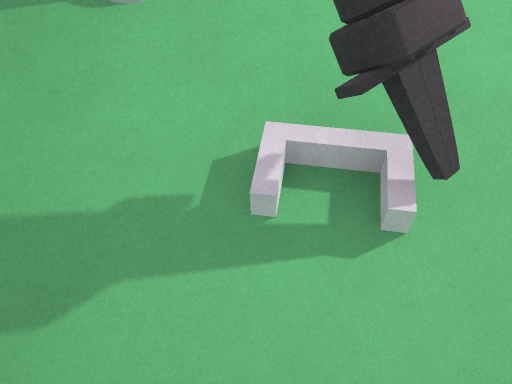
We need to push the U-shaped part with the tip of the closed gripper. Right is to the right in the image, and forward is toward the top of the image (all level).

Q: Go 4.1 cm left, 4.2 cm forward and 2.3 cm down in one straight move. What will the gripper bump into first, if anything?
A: The U-shaped part
